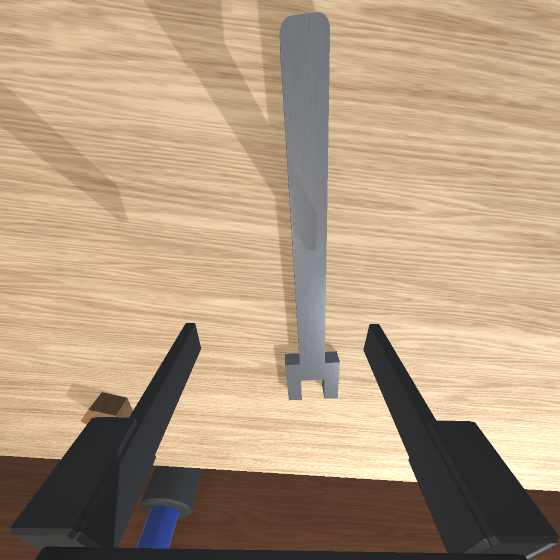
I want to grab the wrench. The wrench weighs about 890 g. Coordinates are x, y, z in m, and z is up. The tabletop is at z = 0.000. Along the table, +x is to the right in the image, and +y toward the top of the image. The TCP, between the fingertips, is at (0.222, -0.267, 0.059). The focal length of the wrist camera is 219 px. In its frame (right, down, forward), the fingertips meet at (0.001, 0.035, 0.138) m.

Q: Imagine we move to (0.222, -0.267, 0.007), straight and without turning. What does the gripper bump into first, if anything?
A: Nothing

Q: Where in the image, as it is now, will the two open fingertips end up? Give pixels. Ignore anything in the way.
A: (219, 292) and (345, 293)

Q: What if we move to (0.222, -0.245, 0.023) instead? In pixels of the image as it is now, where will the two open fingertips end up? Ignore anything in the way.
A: (210, 278) and (354, 279)

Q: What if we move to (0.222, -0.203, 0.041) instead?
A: (189, 228) and (376, 229)

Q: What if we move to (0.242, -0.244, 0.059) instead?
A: (226, 305) and (408, 306)

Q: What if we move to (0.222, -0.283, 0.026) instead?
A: (216, 321) and (348, 322)
